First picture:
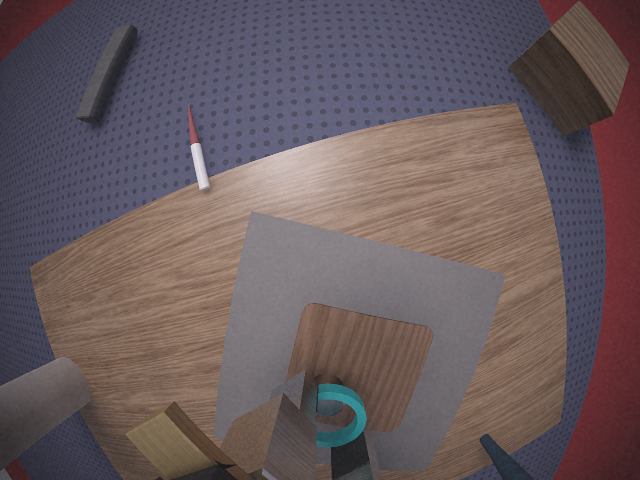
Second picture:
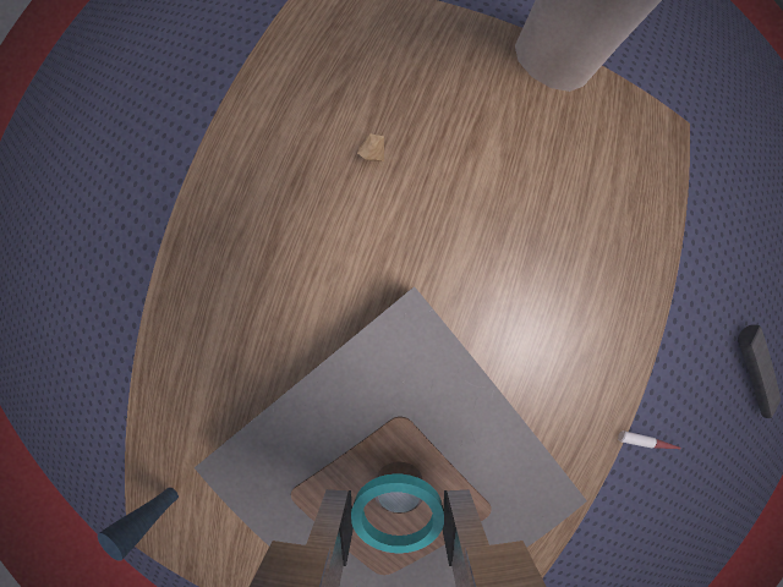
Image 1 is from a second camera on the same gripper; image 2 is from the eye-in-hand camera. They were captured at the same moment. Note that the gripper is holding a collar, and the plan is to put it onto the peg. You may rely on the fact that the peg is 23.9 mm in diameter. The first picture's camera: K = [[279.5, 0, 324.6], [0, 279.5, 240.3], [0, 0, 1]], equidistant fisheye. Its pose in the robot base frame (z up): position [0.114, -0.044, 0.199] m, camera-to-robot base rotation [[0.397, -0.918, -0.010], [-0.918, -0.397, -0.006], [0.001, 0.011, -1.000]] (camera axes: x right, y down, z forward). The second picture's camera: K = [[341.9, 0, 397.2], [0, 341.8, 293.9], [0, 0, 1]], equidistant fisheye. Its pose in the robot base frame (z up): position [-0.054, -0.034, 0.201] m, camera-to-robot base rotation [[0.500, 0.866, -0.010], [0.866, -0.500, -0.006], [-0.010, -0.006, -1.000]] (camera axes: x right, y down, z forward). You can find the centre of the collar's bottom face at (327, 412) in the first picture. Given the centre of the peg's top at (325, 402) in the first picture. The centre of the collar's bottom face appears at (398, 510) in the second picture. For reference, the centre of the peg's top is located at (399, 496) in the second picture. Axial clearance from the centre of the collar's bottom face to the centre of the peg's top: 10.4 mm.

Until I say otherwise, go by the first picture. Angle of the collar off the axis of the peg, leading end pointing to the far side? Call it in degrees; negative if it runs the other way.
-2

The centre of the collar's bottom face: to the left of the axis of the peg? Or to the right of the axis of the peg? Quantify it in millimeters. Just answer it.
right, 0.9 mm

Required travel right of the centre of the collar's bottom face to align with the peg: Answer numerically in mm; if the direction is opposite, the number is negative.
-0.9
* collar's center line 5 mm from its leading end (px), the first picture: (327, 418)
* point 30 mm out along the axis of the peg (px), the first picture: (326, 435)
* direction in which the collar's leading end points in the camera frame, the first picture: [-0.01, -0.05, 1.00]
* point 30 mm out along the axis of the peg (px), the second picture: (398, 535)
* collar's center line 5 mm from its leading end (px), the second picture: (397, 516)
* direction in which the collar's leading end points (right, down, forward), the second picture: [0.04, 0.03, 1.00]
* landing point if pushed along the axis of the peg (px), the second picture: (398, 498)
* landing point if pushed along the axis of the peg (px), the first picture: (327, 402)
